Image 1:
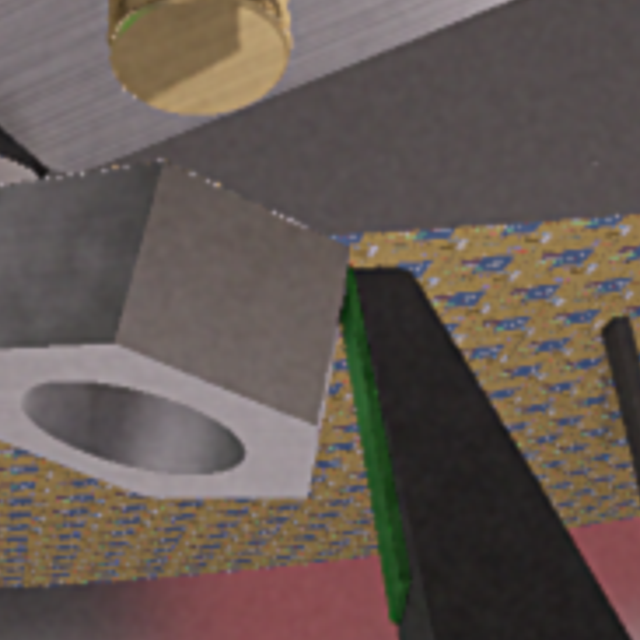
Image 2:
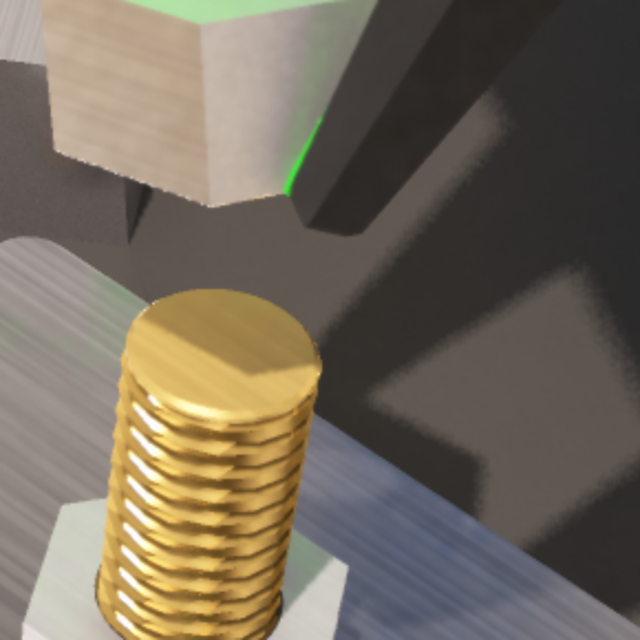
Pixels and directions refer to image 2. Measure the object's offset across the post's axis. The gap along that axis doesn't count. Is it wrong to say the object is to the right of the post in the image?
Yes

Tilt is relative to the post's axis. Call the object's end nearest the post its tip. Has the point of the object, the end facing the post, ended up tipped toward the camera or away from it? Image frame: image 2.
Toward the camera

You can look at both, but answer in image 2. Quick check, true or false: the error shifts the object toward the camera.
False

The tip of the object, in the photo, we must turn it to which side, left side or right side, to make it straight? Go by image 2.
left

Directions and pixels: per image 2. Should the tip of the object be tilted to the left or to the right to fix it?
The tip should be tilted to the left.

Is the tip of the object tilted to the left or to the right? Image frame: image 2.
The tip is tilted to the right.
